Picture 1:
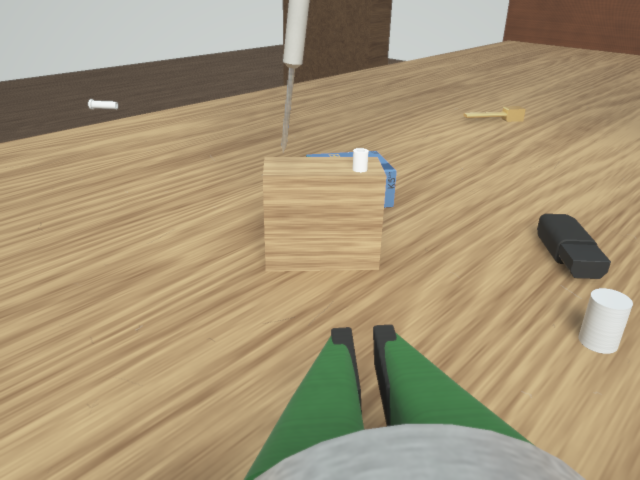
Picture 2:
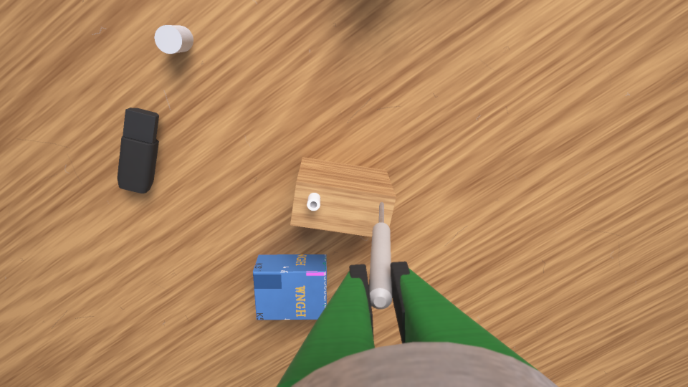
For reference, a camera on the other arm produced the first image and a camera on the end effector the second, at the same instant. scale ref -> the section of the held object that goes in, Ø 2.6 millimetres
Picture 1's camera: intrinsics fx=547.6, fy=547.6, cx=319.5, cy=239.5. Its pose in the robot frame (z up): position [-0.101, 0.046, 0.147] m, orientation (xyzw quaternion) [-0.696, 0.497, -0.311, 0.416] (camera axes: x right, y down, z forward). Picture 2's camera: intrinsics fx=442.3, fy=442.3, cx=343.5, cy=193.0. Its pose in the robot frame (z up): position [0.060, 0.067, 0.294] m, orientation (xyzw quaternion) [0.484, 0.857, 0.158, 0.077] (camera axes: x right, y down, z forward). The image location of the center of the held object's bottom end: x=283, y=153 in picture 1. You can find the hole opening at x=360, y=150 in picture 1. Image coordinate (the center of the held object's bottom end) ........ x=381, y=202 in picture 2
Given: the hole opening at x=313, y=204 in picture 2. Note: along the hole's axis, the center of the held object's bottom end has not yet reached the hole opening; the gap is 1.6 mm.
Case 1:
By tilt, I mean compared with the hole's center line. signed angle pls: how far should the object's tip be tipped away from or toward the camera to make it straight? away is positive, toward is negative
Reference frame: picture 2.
-3°
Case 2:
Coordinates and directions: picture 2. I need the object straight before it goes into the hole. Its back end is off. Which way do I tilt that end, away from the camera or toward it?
Away from the camera.
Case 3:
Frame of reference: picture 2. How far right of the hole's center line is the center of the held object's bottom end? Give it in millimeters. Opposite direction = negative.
37.9
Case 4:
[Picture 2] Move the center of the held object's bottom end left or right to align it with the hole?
left
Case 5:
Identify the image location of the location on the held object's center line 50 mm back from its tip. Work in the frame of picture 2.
x=381, y=238
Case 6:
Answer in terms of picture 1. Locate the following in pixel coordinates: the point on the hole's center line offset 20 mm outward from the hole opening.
x=363, y=108
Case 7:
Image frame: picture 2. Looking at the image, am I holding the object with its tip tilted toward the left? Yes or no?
No
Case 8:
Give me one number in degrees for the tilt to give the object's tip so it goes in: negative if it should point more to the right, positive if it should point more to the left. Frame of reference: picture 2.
+6°
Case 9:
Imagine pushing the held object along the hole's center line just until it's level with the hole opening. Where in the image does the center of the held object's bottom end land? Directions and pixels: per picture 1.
x=283, y=156
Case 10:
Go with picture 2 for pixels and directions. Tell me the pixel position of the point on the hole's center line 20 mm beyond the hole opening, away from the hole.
x=311, y=219
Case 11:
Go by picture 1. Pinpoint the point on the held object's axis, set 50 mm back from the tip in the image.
x=295, y=39
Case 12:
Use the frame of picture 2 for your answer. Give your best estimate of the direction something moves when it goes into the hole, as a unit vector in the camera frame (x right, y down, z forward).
[-0.02, -0.35, 0.94]
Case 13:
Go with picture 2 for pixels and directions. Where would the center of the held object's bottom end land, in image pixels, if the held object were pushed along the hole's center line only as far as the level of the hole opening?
x=381, y=201
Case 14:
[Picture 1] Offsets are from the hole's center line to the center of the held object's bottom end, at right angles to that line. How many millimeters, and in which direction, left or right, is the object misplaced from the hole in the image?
36.3 mm, left
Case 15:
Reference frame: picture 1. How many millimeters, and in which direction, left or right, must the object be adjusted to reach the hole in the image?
36.3 mm, right
